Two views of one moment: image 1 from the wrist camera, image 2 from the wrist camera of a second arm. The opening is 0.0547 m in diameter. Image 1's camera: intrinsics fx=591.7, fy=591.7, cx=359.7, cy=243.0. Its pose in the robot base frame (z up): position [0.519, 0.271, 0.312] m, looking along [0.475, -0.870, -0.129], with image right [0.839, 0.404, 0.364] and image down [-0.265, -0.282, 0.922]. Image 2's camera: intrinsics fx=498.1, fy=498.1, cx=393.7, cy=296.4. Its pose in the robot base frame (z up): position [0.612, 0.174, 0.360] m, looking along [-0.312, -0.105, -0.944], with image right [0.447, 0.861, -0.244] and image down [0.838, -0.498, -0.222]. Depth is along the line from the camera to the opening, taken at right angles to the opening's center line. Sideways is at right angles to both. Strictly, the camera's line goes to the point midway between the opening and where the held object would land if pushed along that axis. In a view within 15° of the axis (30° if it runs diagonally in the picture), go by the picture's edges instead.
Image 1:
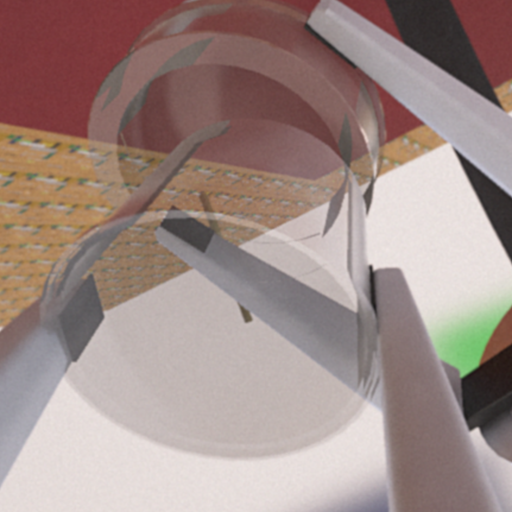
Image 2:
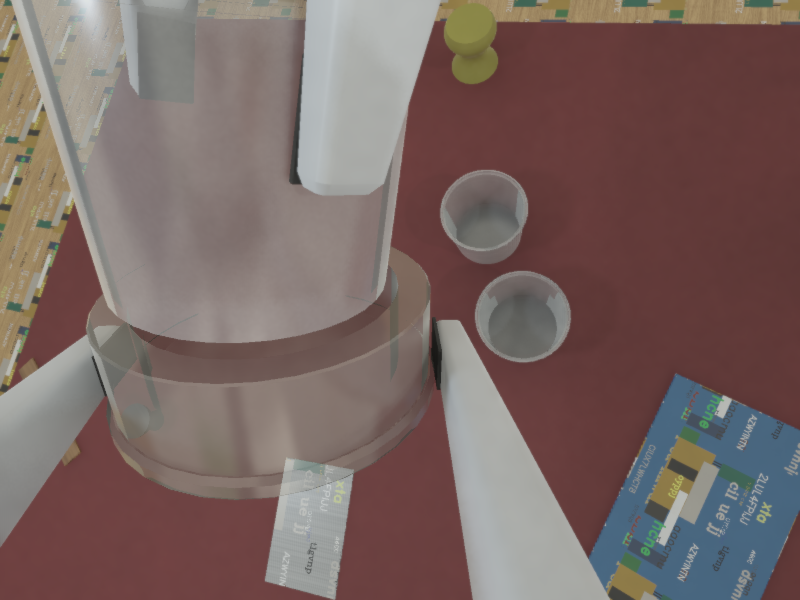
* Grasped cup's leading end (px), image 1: (261, 217)
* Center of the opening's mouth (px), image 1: (231, 175)
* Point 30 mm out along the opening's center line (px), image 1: (193, 254)
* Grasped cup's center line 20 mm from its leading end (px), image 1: (243, 268)
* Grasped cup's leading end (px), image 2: (254, 272)
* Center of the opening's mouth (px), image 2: (269, 285)
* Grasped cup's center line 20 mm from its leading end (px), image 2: (246, 164)
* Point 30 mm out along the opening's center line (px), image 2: (249, 139)
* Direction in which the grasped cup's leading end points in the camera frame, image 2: [-0.06, 0.89, 0.45]
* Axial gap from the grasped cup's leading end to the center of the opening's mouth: 7.8 mm
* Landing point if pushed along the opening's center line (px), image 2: (259, 309)
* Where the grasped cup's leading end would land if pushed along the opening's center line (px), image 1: (268, 199)
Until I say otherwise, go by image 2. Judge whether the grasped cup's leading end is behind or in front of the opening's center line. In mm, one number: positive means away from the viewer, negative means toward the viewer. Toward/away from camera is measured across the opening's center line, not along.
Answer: -10.1
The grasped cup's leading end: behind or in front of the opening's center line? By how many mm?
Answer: 10.1 mm in front
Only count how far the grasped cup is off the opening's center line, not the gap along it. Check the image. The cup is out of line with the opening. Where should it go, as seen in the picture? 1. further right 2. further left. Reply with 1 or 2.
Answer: 1
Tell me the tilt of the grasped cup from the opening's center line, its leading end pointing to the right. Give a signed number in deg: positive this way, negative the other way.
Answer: -4
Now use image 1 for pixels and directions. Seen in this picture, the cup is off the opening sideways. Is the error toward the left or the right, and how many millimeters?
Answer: Toward the right, 10.2 mm
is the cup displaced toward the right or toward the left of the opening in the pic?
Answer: toward the right
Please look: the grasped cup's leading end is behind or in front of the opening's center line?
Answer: Behind
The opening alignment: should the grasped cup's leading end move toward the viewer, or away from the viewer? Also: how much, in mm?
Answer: 2.1 mm toward
